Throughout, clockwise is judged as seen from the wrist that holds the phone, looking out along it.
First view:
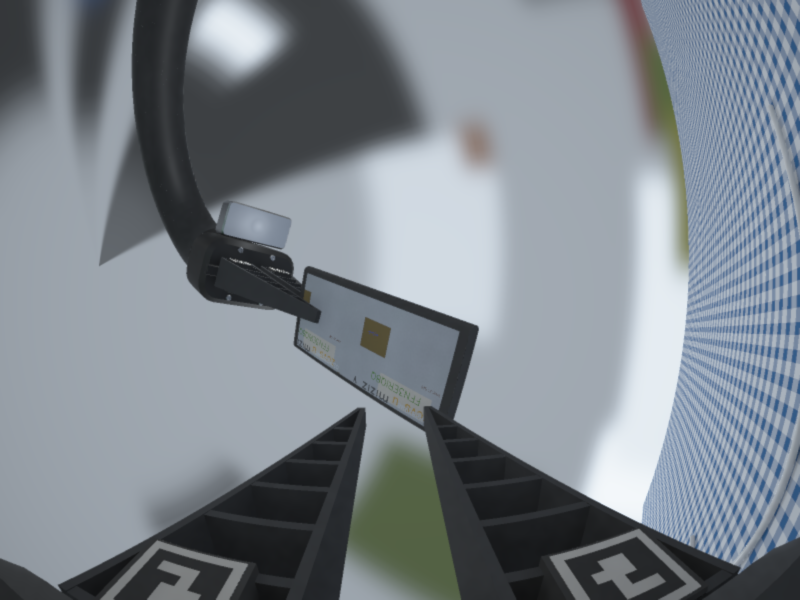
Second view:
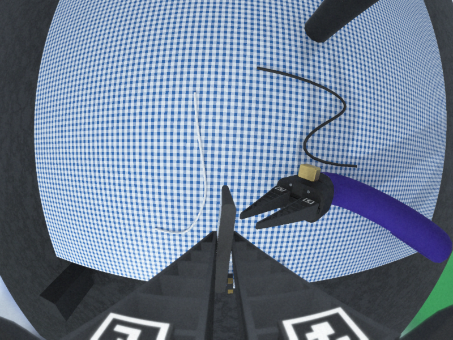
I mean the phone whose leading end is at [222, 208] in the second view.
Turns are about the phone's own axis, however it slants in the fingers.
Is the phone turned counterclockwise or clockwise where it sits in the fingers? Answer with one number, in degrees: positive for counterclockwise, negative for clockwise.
-8
